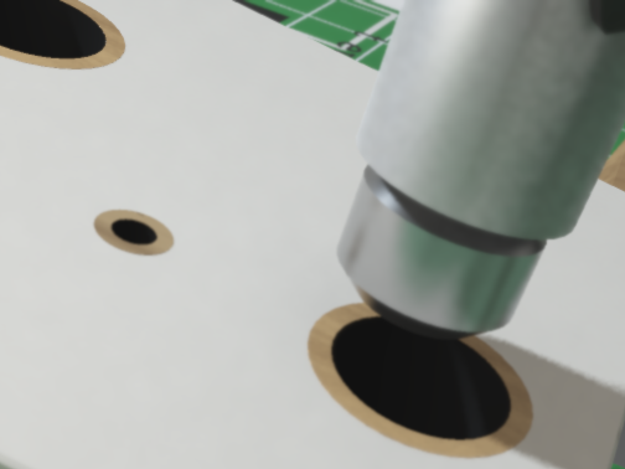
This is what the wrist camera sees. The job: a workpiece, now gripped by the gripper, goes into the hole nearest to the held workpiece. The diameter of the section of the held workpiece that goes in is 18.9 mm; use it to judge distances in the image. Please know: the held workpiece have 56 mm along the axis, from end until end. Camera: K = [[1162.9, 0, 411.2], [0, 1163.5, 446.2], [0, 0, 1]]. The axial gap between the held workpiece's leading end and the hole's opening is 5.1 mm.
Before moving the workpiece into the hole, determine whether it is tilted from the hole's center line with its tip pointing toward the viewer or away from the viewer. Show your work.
If it were straight, the workpiece would be seen about 60° from end-on
It's seen about 65° from end-on
Its rear end leans 65 - 60 = 5° away from the viewer, so its tip points toward the viewer
So: Toward
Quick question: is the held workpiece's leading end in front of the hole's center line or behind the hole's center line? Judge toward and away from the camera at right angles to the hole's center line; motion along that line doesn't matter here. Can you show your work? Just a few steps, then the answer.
Tip at x=416, y=302, hole at x=422, y=375
Gap along the axis ≈ 5.1 mm
Pushed straight in, it lands at x=399, y=342
Its miss has a component of 21.2 px away from the viewer
Scale that way ≈ 5.22 px/mm
Offset = 21.2 / 5.22 = 4.1 mm
So: Behind
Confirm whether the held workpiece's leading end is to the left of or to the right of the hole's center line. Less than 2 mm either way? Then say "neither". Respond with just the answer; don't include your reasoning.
Left
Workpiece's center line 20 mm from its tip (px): x=491, y=119
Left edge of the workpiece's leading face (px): x=356, y=276
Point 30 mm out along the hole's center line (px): x=544, y=107
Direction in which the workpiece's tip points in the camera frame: [-0.34, 0.78, 0.53]
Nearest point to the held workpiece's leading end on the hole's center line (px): x=440, y=335
